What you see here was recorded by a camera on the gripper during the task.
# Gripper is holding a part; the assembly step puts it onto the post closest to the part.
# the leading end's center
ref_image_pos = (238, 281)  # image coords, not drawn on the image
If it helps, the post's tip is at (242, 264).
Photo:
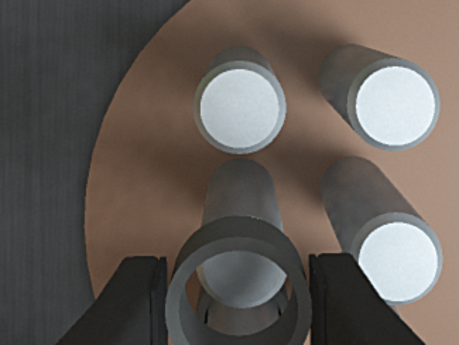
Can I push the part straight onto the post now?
No. Move the part 1 mm right. Then slide it straight on.
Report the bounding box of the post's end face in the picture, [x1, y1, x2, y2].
[203, 225, 281, 303]
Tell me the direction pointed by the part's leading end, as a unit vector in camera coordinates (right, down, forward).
[0.00, 0.00, 1.00]
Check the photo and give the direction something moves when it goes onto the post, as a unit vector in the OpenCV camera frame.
[0.00, 0.00, 1.00]
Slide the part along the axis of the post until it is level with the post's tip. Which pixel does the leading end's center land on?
(238, 267)
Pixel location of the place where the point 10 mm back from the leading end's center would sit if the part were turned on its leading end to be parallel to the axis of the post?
(238, 300)
